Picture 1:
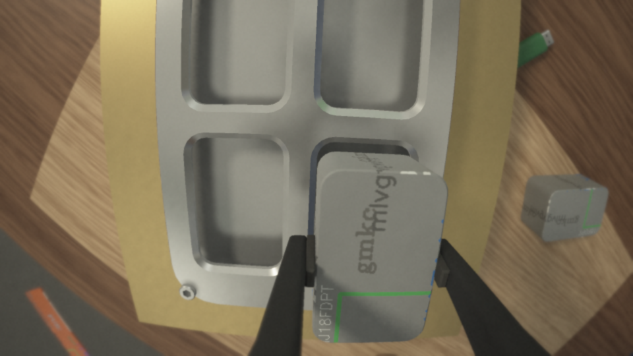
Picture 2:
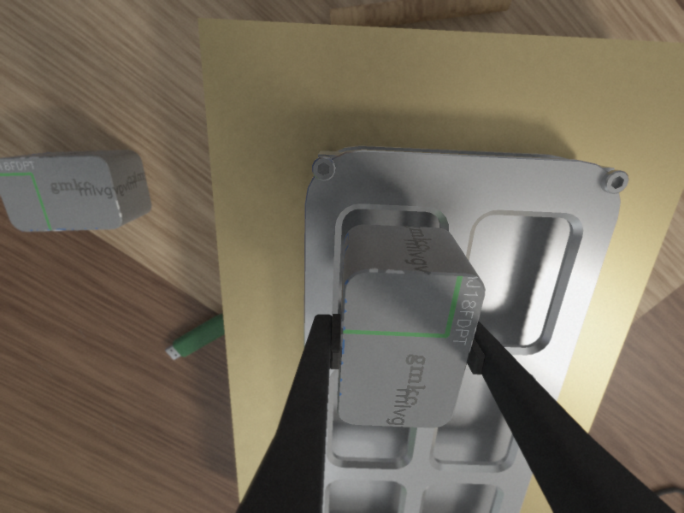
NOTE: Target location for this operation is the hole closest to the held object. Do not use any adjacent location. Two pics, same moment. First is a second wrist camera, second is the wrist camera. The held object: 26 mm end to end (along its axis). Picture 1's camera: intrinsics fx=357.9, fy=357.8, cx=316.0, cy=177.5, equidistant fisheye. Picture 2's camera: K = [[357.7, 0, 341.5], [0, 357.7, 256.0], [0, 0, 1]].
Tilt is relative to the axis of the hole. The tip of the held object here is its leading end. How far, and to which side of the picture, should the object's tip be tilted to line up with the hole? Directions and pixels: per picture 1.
2.2° to the right
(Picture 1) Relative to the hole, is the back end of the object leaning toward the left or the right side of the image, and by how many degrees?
Toward the right side, 2.2 degrees
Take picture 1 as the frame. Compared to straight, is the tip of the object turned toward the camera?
No
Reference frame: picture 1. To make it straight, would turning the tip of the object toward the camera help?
Yes
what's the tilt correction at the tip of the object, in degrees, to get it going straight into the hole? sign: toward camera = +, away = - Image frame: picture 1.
+5.1°
